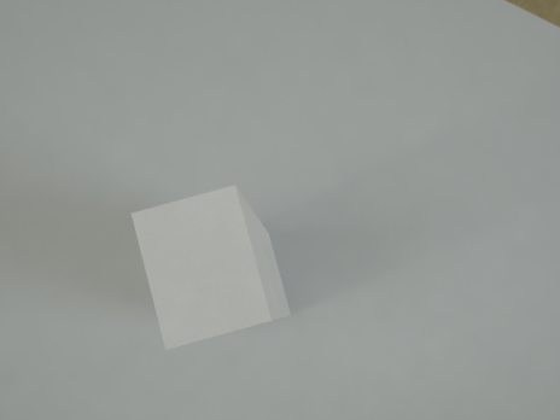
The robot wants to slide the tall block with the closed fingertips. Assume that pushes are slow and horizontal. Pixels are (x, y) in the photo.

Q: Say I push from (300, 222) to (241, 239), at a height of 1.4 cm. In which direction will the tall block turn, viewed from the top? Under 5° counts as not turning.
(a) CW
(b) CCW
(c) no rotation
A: b
